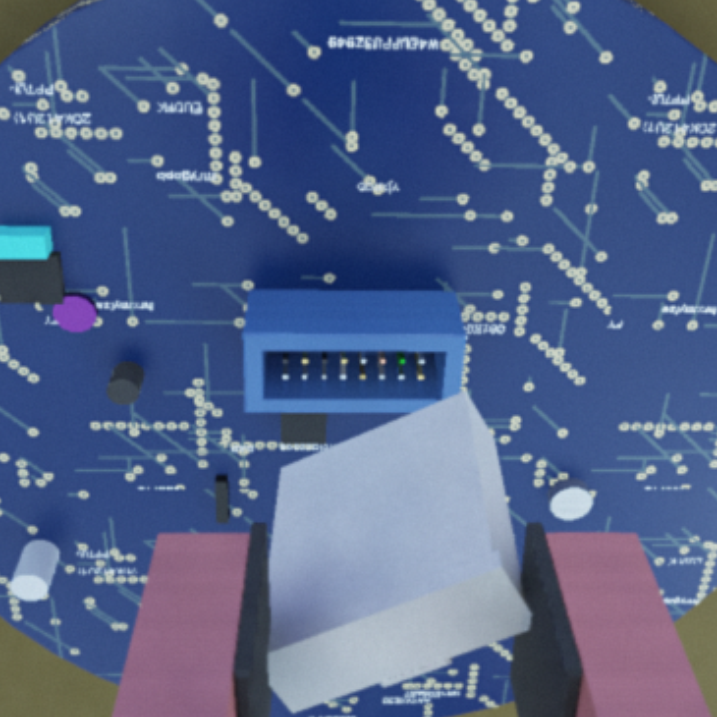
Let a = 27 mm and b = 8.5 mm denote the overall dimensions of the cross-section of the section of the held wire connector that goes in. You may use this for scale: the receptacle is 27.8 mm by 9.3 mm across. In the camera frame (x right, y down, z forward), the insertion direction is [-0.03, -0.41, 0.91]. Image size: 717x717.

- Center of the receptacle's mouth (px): (353, 375)
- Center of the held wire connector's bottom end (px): (386, 451)
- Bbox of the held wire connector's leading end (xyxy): [281, 389, 493, 510]
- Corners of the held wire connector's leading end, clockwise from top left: (281, 466), (465, 389), (493, 436), (312, 510)
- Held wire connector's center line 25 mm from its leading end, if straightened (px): (403, 627)
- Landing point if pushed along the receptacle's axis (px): (377, 362)
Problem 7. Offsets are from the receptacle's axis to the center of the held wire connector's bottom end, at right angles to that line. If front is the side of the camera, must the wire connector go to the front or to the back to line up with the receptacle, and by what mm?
To the back, 2.2 mm.
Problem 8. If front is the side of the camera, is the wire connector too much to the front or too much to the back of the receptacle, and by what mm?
Too much to the front, 2.2 mm.
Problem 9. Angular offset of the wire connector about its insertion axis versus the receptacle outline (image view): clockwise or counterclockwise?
counterclockwise
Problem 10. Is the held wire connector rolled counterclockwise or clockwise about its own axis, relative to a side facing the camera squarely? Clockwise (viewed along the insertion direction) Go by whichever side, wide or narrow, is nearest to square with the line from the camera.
Counterclockwise
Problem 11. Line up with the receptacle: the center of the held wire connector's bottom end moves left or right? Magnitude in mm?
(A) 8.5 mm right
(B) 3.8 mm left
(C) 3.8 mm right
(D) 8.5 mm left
B
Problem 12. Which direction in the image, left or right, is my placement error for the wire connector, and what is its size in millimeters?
Right, 3.8 mm
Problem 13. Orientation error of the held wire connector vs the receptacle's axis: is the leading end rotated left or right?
Right
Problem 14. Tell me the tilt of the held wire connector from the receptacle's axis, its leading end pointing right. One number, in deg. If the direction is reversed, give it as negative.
3
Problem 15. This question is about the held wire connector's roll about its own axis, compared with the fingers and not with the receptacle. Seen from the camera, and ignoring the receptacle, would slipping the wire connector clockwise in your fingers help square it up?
Yes
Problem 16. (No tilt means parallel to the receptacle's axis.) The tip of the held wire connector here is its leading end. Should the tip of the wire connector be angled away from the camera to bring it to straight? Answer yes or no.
no
